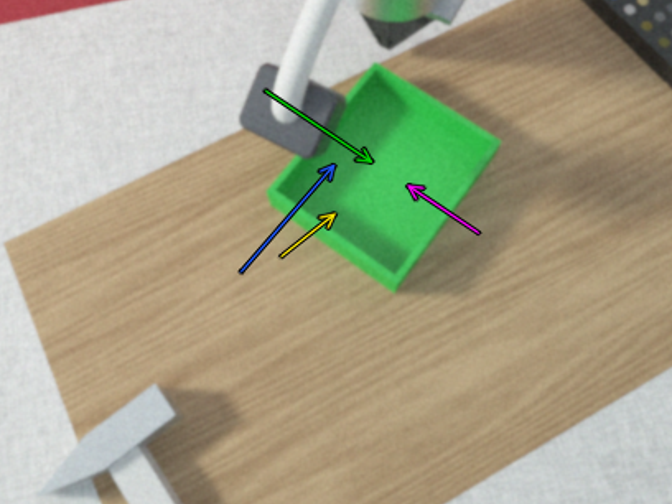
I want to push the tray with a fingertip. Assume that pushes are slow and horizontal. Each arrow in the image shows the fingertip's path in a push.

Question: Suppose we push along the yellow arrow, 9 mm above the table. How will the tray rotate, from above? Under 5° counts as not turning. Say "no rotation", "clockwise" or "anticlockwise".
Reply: no rotation
